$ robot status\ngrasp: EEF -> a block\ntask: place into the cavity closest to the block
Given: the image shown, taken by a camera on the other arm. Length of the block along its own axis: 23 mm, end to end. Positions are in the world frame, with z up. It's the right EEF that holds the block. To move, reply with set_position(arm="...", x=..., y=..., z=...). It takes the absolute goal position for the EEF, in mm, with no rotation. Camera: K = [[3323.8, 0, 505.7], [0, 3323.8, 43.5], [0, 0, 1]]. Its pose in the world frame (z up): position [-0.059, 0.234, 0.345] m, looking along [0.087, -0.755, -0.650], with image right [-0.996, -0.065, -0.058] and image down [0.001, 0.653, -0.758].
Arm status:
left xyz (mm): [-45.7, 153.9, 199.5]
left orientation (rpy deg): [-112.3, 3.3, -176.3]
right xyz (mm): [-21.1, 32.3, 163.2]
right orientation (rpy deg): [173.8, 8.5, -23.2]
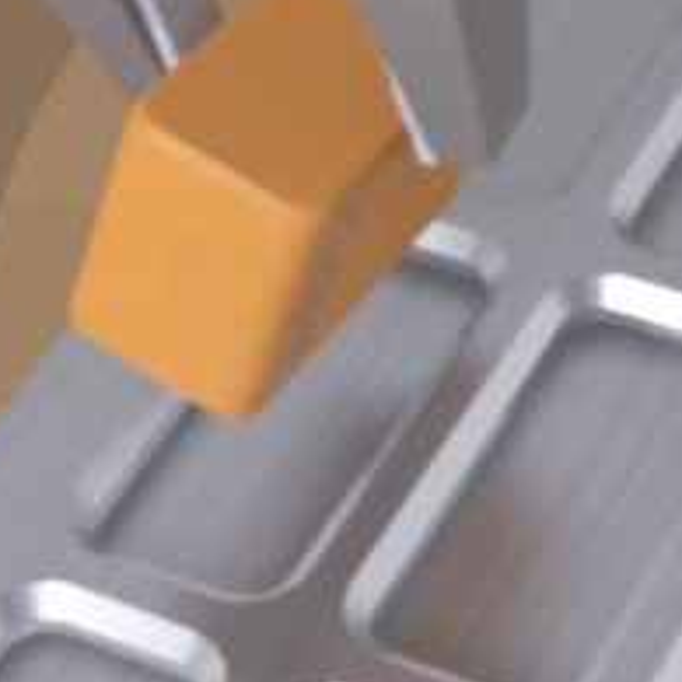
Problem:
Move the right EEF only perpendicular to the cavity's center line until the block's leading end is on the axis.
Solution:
set_position(arm="right", x=-21.4, y=32.0, z=163.2)
